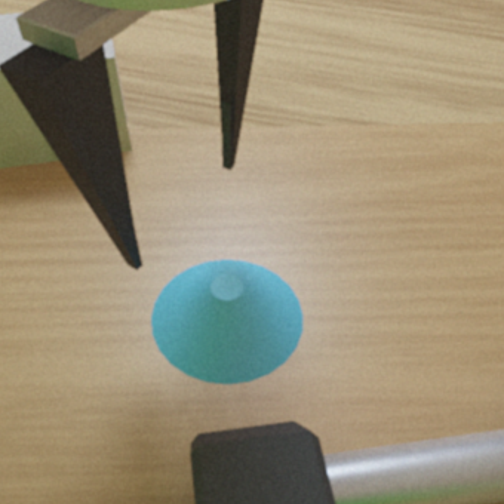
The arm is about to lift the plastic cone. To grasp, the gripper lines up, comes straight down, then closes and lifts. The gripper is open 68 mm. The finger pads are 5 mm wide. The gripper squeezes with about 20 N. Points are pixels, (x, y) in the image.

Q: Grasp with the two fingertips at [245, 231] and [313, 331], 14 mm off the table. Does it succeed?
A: No
